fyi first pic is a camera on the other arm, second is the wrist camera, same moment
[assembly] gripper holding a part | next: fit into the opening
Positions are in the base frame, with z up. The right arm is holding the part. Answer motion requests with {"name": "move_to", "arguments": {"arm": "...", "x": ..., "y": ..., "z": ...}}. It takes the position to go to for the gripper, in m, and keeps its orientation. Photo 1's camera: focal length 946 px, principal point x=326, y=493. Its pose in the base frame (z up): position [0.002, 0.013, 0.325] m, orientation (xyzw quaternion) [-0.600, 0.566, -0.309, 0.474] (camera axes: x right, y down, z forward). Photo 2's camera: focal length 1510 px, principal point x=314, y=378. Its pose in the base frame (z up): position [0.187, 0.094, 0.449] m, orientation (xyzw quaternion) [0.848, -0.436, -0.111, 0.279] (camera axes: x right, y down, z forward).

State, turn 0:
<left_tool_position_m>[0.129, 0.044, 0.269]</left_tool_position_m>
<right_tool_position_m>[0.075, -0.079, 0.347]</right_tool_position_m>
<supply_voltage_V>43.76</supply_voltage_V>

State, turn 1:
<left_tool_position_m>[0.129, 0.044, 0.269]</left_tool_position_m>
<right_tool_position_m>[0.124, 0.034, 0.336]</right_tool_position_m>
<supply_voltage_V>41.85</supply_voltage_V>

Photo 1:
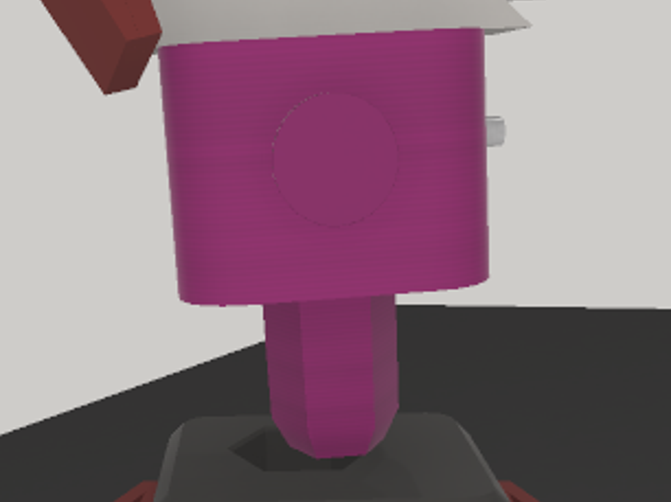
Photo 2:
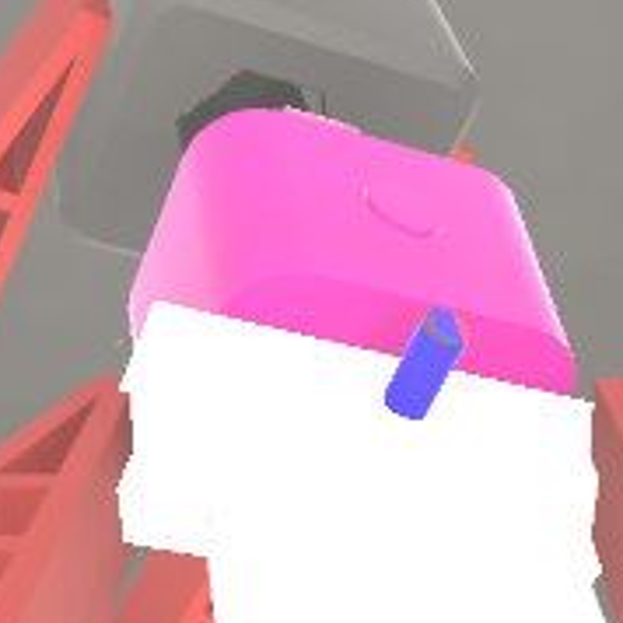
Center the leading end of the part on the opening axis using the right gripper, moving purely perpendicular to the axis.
{"name": "move_to", "arguments": {"arm": "right", "x": 0.123, "y": 0.039, "z": 0.337}}
